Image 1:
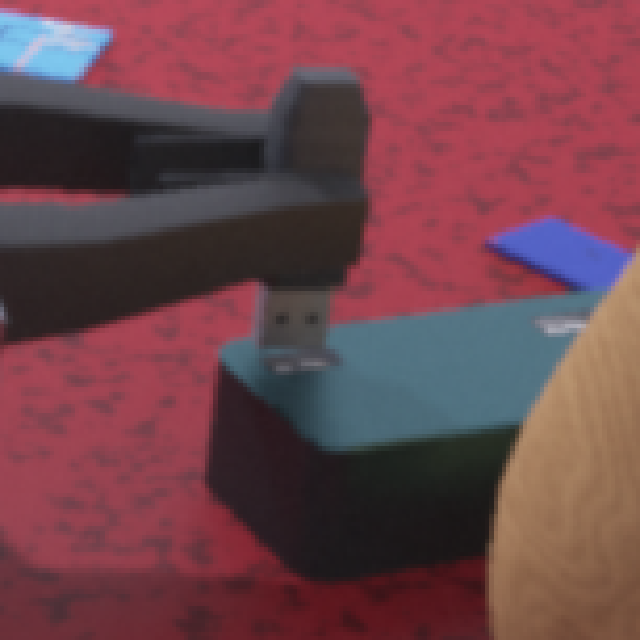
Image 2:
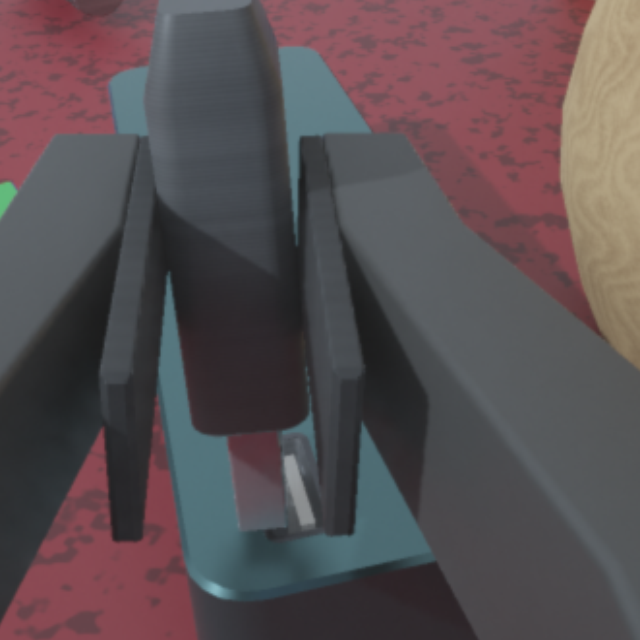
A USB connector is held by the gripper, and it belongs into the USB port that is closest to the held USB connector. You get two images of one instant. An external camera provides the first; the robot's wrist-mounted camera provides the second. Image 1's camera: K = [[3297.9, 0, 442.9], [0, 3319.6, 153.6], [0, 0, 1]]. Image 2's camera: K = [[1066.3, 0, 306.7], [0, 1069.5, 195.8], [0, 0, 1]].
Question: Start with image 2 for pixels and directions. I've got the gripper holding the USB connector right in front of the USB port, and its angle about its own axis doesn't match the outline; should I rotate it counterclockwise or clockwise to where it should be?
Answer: Rotate it 9.0° counterclockwise.
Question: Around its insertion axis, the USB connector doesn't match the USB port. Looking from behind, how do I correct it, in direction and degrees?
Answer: Counter-clockwise by 9.0°
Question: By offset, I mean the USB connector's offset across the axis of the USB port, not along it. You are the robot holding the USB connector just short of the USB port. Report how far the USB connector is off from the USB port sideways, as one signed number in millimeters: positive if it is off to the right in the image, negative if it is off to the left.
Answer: -2.4 mm
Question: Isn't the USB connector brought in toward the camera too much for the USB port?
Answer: Yes
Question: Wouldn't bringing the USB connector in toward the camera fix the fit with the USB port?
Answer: No
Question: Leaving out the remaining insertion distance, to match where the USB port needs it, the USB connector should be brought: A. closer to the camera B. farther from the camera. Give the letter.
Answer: B
